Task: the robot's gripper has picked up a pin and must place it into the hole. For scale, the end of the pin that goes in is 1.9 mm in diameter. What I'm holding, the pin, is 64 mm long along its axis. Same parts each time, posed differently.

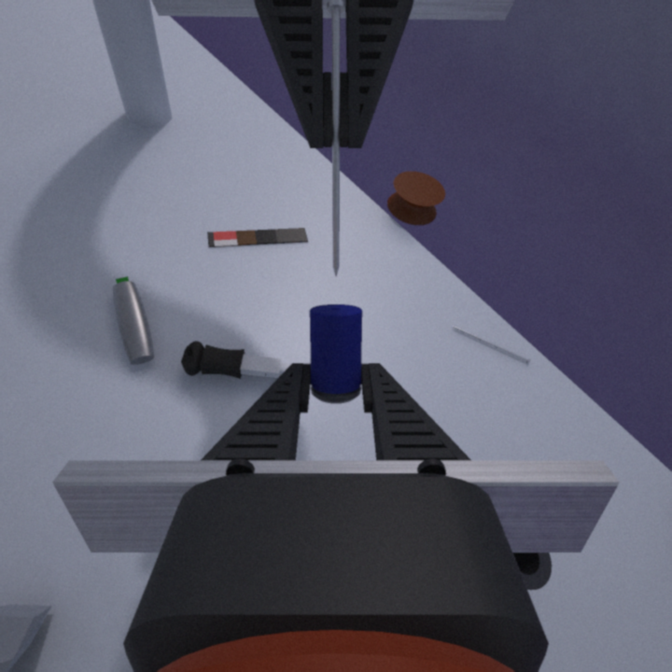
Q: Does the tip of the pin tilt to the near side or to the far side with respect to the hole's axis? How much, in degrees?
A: 0 deg
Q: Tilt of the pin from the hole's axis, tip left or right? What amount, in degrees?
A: 0 deg
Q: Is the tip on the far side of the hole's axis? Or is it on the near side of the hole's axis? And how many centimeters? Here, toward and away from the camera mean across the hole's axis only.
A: 0.00 cm
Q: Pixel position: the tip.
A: x=335, y=276

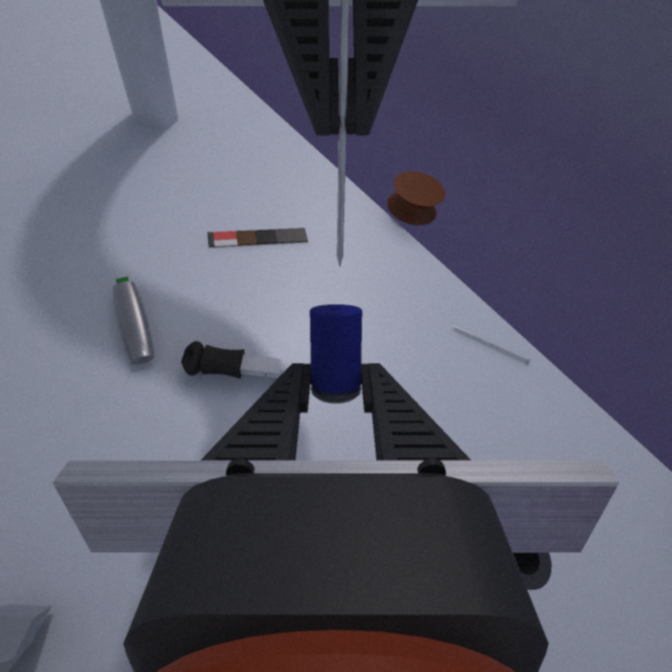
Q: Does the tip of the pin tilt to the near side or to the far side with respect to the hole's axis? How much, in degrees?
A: 3 deg to the far side
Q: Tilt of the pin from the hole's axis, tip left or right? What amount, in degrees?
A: 1 deg left
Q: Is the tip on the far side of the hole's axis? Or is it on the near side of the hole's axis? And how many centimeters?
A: 0.00 cm
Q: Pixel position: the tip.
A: x=339, y=266

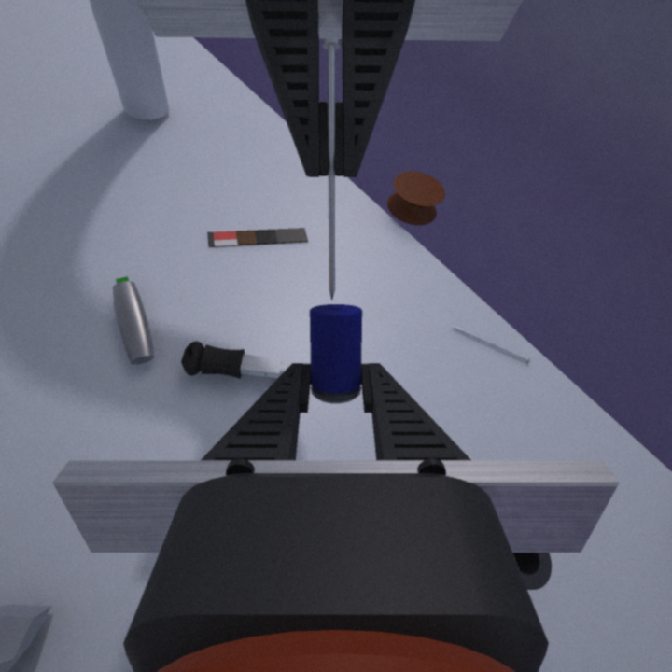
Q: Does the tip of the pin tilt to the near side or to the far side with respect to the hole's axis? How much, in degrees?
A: 0 deg
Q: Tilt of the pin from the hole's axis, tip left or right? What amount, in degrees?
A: 0 deg
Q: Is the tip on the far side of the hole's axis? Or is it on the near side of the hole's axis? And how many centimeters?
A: 0.13 cm to the far side
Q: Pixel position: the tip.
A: x=332, y=300

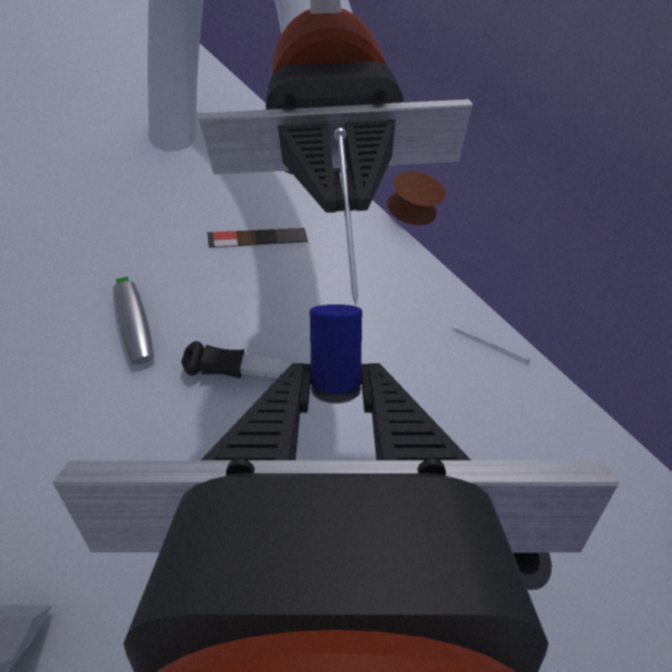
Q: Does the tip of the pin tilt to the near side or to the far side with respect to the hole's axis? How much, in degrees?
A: 34 deg to the near side
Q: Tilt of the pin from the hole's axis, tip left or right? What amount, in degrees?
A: 5 deg right
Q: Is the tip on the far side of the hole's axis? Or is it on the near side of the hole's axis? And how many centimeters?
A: 0.19 cm to the far side
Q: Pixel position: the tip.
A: x=355, y=305

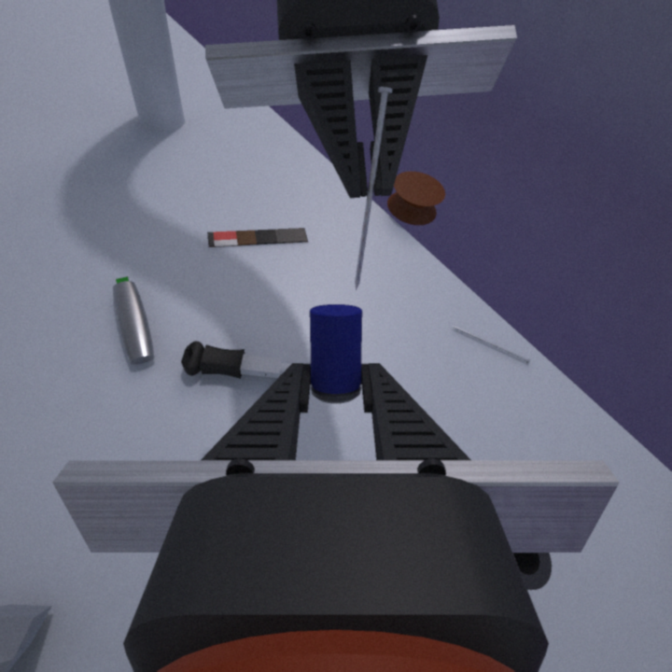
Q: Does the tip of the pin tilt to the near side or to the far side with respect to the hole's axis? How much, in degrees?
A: 9 deg to the far side
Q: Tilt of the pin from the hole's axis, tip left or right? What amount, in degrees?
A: 7 deg left
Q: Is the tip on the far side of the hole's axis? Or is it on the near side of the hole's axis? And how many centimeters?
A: 3.37 cm to the far side
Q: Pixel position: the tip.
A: x=356, y=290

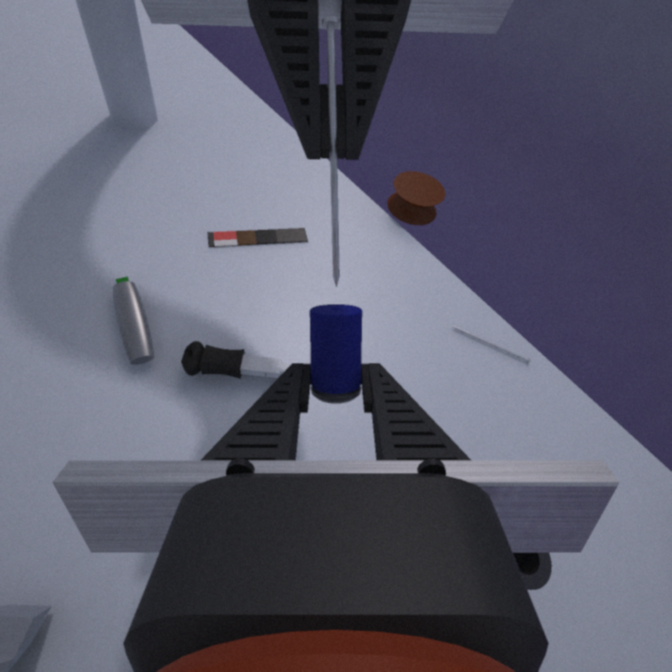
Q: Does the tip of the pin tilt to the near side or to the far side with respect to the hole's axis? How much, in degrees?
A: 2 deg to the near side
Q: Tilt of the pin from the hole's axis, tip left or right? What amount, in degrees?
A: 1 deg right
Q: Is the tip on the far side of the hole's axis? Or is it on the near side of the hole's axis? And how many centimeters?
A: 0.13 cm to the near side
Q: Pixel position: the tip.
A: x=336, y=286

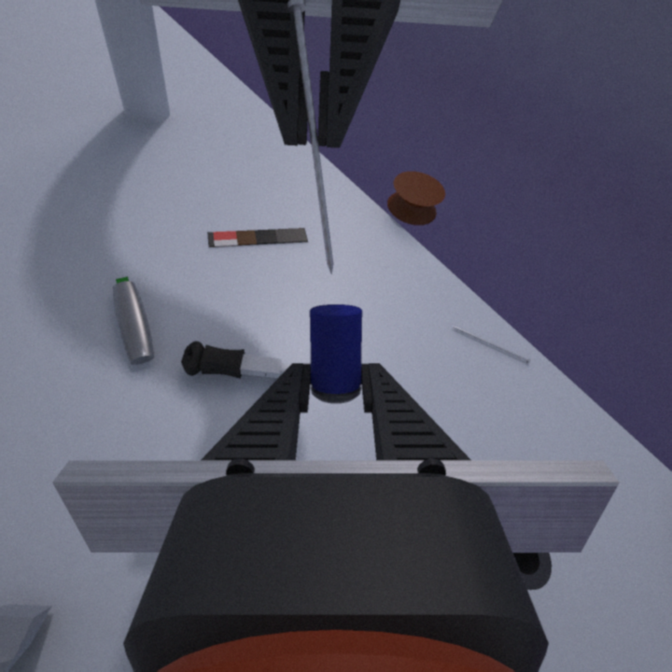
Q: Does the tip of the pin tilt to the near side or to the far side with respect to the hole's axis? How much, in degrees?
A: 0 deg
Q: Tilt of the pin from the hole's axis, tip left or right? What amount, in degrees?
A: 7 deg right
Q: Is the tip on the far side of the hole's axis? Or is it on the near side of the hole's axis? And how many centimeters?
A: 0.01 cm to the near side
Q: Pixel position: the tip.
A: x=331, y=274

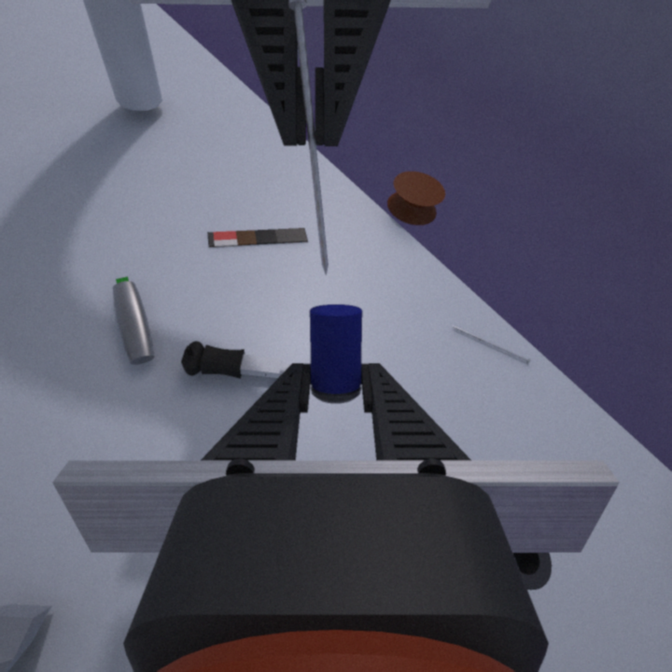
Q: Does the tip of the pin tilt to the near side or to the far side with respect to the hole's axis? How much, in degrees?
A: 1 deg to the far side
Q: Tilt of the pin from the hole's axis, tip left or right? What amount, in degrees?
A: 6 deg right
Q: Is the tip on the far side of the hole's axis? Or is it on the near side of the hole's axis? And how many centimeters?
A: 0.01 cm to the far side
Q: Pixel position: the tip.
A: x=326, y=275
